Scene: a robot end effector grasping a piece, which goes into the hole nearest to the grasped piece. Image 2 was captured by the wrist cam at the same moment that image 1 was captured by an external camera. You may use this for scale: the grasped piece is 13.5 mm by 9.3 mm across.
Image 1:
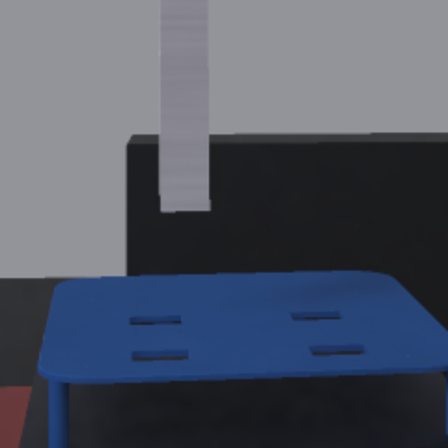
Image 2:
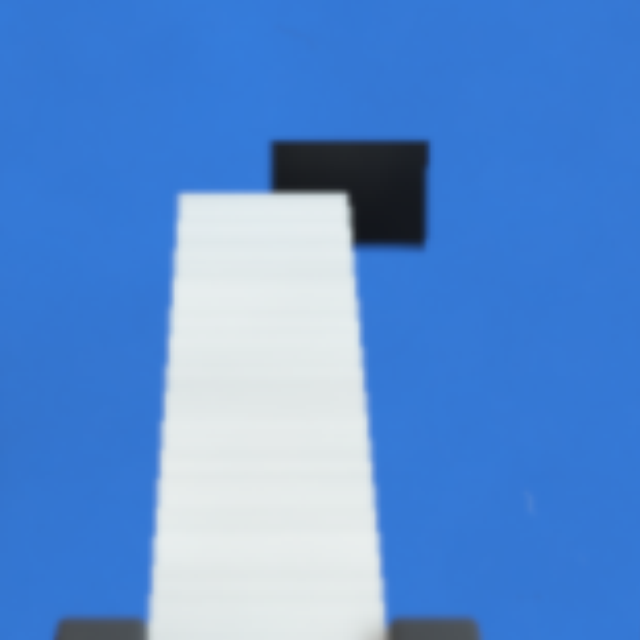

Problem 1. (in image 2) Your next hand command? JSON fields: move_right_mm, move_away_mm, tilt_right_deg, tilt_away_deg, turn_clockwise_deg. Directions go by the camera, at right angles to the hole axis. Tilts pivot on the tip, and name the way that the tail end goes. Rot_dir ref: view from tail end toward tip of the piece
{"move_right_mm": 7.6, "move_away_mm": 6.1, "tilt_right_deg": 0, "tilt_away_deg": -2, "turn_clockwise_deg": 0}
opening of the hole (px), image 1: (156, 320)
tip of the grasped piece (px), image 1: (184, 209)
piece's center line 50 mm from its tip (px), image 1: (183, 31)
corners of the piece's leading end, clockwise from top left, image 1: (160, 208), (207, 207), (209, 210), (161, 211)
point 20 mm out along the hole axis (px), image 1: (155, 250)
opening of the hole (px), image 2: (348, 197)
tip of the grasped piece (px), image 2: (263, 247)
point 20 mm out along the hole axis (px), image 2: (355, 266)
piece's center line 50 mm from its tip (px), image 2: (265, 514)
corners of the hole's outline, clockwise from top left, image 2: (269, 141), (429, 141), (425, 251), (269, 251)
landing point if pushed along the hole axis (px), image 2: (263, 136)
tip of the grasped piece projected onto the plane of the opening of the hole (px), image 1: (184, 323)
